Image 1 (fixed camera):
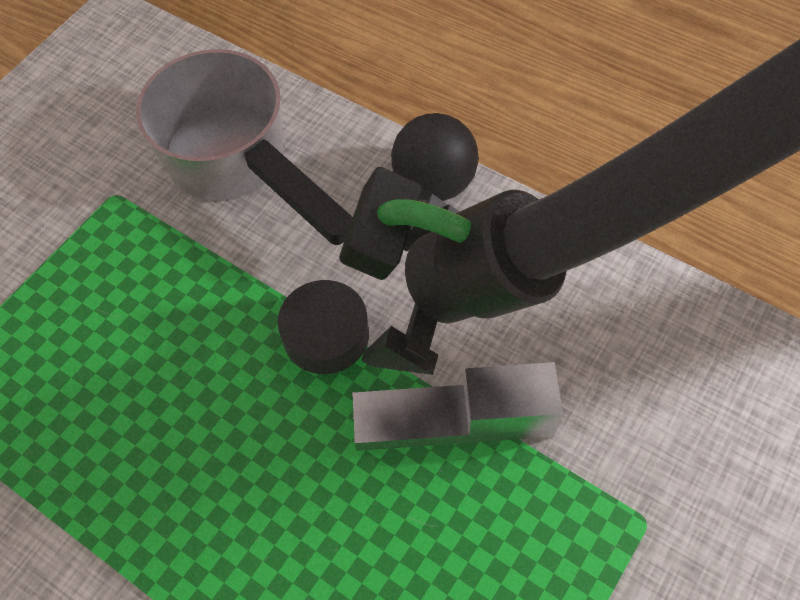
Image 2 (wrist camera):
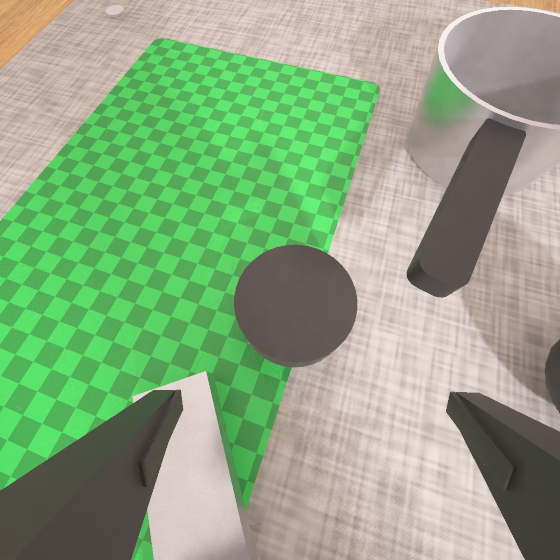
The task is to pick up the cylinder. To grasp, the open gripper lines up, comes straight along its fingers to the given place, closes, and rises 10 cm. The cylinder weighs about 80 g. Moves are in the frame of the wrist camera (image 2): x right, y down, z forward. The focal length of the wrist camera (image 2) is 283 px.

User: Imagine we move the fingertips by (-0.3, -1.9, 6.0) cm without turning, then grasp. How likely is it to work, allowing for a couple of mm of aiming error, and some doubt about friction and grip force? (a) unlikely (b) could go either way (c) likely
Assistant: b

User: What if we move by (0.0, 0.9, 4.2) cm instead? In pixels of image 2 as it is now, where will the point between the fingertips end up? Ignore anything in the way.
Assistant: (303, 381)

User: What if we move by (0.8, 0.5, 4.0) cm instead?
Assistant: (321, 374)

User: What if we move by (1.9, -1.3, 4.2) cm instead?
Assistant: (343, 334)

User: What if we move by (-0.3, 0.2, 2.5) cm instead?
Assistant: (298, 378)
